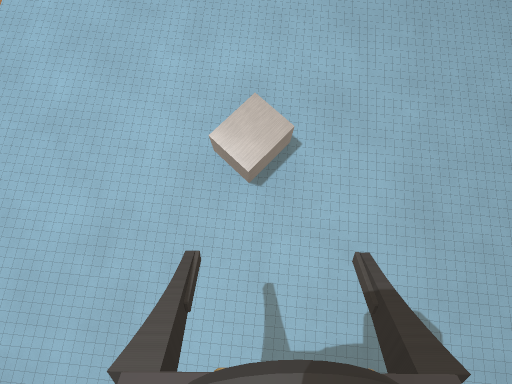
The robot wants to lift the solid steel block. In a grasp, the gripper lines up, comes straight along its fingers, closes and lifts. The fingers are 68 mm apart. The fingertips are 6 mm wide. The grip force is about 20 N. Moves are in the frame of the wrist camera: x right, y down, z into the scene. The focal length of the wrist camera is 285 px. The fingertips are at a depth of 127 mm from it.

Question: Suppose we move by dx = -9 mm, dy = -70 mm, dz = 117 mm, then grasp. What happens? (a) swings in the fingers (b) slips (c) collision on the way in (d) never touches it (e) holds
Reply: c
